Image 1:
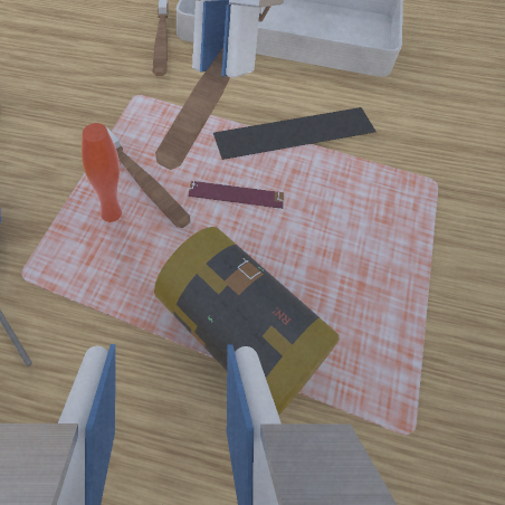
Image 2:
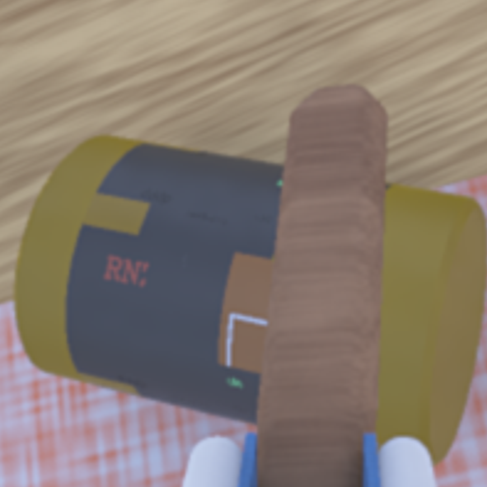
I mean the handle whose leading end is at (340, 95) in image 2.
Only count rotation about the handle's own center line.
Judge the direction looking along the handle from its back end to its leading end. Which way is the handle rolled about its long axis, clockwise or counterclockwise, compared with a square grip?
counterclockwise
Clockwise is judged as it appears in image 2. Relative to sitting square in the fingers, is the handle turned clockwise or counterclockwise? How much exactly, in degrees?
counterclockwise, 15°
